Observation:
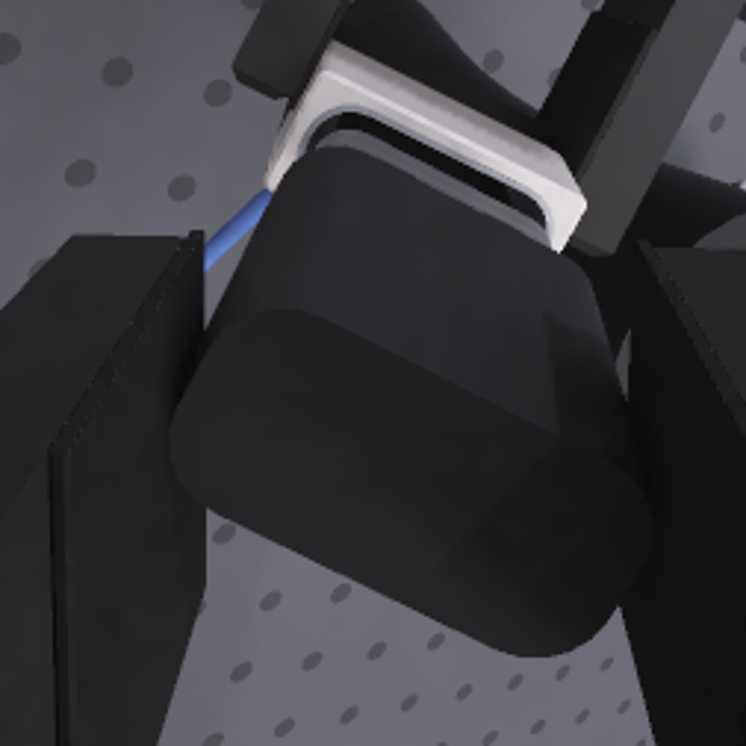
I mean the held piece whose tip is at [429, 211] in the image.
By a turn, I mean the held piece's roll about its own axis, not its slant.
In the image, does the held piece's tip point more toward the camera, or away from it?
Away
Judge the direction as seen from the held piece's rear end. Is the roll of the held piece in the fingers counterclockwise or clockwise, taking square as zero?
Clockwise
